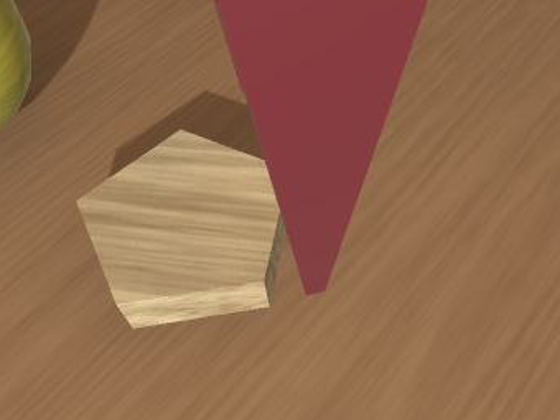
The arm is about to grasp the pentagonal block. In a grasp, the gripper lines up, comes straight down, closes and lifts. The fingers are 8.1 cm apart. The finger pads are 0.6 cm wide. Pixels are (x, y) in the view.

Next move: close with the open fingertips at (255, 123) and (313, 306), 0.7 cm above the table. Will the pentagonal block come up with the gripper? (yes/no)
no
